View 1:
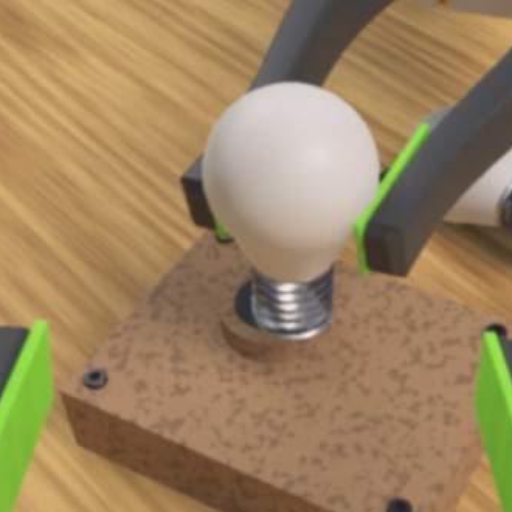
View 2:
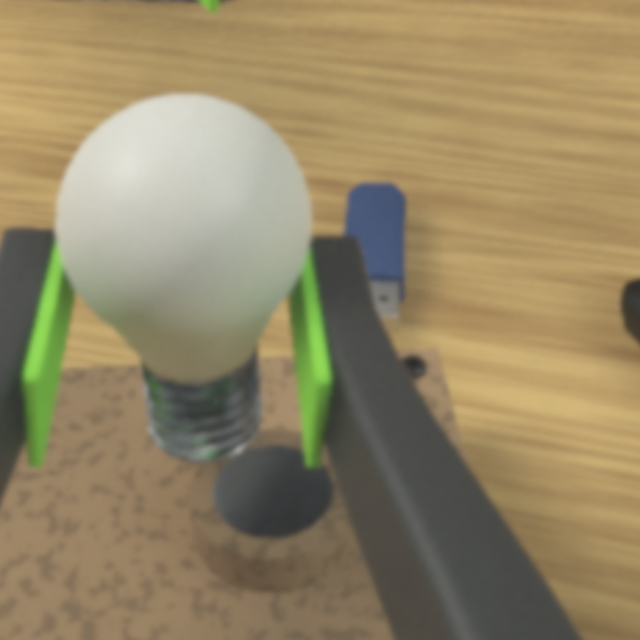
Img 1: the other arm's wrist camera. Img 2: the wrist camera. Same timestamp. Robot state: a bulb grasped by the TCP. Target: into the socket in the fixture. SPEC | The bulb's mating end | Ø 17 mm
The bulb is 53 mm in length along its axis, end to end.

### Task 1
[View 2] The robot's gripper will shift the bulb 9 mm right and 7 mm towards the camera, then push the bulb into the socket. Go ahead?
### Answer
No. Swing the bulb's top 3° away from the camera, pivoting on its lower end. Then make that move, and push it straight in.
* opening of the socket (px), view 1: [273, 301]
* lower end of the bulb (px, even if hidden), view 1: [293, 313]
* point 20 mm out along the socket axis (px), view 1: [268, 235]
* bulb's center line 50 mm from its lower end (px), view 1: [290, 112]
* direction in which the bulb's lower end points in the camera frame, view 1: [-0.05, 0.76, 0.65]
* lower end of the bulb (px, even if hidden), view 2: [206, 422]
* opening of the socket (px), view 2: [273, 489]
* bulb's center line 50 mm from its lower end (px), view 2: [176, 134]
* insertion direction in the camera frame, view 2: [0.02, 0.88, 0.48]
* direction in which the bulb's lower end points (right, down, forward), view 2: [0.02, 0.85, 0.53]
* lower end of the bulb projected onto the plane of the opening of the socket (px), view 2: [209, 458]
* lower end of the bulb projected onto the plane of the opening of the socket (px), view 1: [294, 336]
